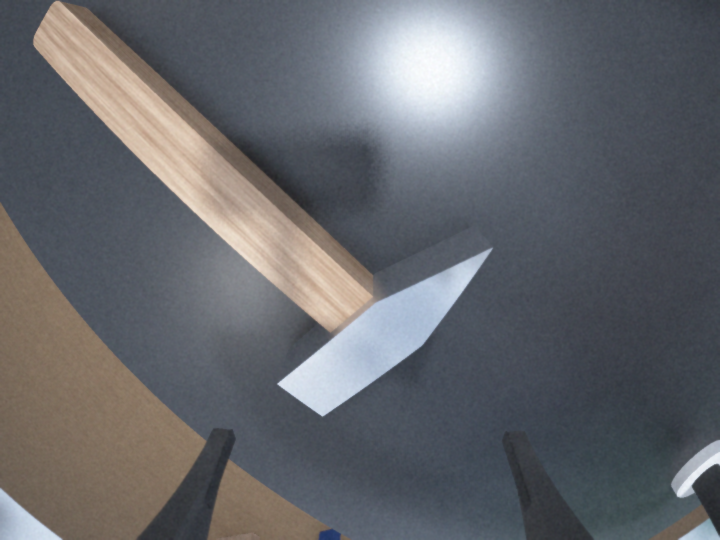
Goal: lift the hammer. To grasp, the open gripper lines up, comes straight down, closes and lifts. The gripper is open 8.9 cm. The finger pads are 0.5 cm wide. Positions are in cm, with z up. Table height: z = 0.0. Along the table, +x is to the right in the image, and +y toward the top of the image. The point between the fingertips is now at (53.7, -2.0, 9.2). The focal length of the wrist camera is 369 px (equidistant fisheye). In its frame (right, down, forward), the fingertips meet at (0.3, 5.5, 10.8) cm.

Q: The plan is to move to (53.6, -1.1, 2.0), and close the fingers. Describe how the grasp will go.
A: It slips out of the fingers as they lift.

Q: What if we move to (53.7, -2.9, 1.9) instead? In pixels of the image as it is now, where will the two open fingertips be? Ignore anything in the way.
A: (280, 337) and (458, 338)

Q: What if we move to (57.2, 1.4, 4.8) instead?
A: (345, 287) and (566, 286)

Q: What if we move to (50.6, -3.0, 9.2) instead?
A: (165, 441) and (408, 461)
